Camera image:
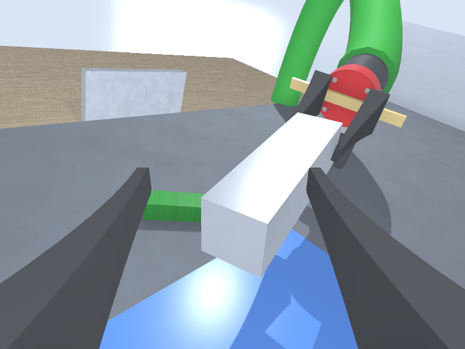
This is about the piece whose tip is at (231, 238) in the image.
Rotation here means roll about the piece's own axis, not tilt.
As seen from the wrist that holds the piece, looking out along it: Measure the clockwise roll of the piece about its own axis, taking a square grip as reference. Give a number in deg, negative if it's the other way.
8

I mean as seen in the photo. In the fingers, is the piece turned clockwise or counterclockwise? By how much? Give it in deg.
Counterclockwise, 8°

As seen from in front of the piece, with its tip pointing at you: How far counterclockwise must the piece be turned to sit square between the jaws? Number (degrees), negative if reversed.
-8

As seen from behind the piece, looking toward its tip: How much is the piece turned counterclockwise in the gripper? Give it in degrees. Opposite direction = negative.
-8
